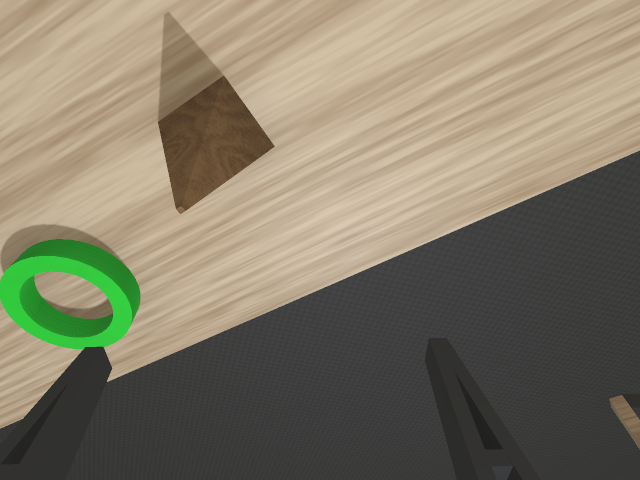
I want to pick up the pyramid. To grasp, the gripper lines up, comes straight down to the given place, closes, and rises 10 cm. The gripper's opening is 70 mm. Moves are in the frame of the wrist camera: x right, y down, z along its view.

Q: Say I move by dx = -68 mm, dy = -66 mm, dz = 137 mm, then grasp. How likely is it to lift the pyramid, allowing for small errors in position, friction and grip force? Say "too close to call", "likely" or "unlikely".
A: unlikely

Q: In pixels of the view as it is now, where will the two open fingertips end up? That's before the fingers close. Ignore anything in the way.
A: (106, 165) and (237, 163)

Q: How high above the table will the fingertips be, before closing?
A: 89 mm
